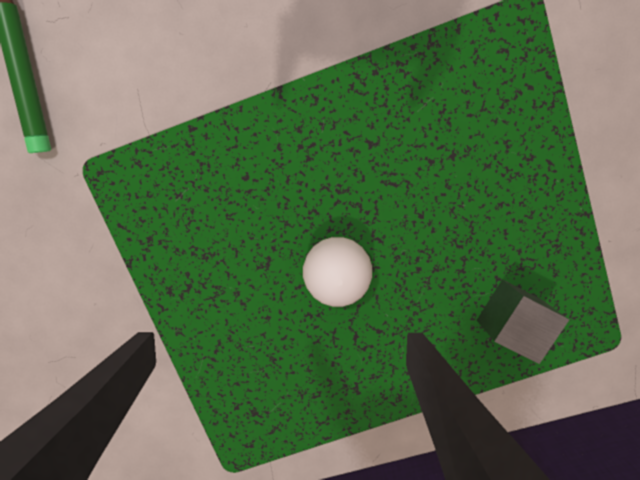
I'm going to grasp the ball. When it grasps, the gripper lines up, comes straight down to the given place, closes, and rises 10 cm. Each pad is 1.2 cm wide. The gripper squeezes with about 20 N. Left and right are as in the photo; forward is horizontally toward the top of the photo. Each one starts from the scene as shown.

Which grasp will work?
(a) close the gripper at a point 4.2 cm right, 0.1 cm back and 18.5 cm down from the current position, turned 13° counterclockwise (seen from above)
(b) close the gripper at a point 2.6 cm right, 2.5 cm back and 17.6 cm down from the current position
(b)

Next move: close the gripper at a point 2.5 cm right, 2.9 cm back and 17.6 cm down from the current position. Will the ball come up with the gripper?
Yes.

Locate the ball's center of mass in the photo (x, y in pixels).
(337, 271)

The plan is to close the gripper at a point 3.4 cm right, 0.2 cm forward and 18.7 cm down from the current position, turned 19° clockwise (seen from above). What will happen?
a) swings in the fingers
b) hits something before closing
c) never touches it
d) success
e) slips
c

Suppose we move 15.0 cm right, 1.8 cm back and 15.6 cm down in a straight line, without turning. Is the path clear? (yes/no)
yes

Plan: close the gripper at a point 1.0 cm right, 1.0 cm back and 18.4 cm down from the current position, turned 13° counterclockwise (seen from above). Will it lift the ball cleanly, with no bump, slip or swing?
No.

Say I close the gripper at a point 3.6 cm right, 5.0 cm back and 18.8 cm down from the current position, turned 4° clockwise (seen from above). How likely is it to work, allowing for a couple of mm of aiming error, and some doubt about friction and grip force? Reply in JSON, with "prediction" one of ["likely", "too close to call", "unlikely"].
{"prediction": "unlikely"}

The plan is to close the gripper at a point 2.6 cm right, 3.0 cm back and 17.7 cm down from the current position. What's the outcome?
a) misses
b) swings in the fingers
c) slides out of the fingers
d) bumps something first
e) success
e

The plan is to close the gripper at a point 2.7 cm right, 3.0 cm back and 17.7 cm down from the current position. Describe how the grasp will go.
It's held firmly, and lifts cleanly.

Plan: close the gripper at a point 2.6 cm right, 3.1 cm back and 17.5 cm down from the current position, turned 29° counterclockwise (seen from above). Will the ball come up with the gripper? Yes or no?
Yes
